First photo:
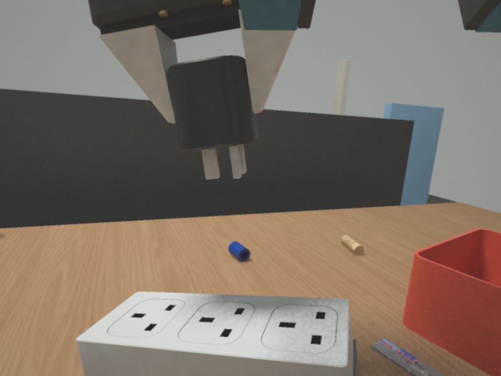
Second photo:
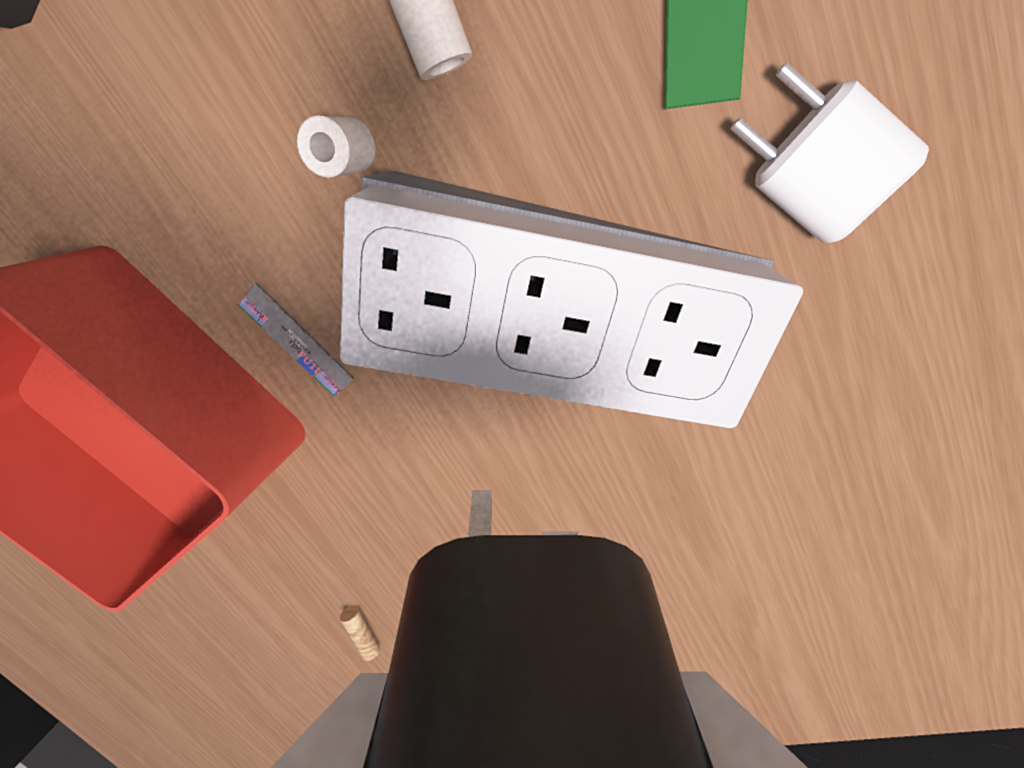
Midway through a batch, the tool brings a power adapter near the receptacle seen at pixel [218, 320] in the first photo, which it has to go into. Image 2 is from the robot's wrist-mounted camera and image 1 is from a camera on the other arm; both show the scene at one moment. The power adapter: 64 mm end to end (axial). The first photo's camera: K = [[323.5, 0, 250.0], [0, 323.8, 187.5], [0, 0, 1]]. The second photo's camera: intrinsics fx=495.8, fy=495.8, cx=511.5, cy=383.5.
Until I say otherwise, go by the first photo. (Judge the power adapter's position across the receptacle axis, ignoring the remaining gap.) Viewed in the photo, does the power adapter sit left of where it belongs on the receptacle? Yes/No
No

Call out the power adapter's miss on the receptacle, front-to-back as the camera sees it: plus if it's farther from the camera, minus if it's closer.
+14.9 mm

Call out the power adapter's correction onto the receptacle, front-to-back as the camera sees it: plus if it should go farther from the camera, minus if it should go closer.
-14.9 mm

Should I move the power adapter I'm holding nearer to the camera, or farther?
I should move it nearer.
